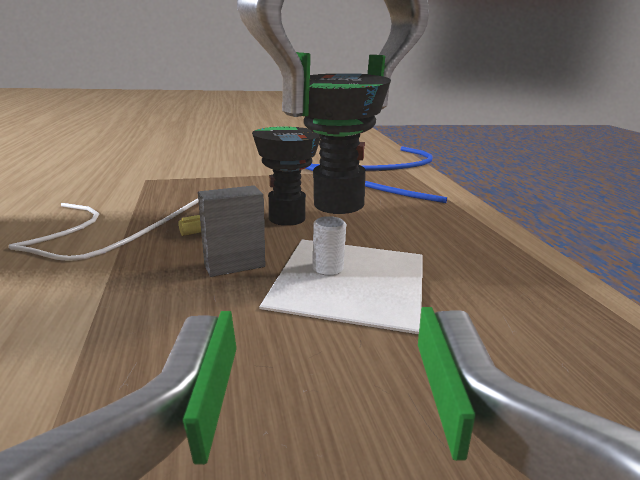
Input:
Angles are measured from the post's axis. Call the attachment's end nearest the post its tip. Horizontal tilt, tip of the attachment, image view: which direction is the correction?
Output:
Left
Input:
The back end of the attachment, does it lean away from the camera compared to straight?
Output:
No
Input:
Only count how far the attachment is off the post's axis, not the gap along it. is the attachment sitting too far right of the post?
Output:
yes
